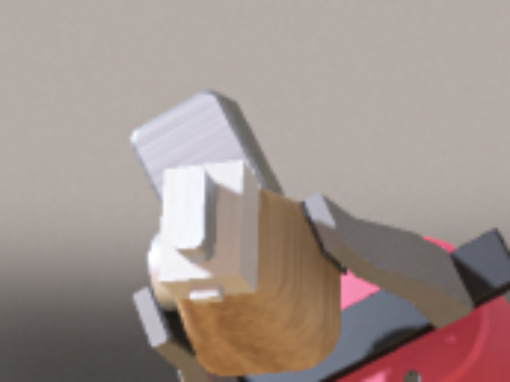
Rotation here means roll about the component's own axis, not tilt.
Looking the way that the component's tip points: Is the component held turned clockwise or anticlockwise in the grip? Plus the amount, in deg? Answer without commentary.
Anticlockwise, 23°

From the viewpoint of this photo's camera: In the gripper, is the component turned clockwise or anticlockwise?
Clockwise
